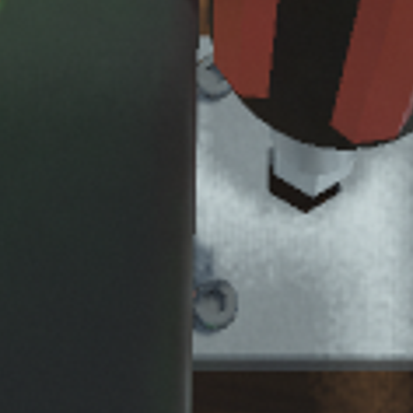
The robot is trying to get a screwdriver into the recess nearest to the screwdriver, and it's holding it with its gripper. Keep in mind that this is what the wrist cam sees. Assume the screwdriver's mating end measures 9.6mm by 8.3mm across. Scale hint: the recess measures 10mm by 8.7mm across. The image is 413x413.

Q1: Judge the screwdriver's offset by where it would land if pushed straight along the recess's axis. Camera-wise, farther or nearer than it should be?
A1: Nearer

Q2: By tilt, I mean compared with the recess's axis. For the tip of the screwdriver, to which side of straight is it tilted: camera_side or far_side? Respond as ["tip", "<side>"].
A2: ["tip", "far_side"]
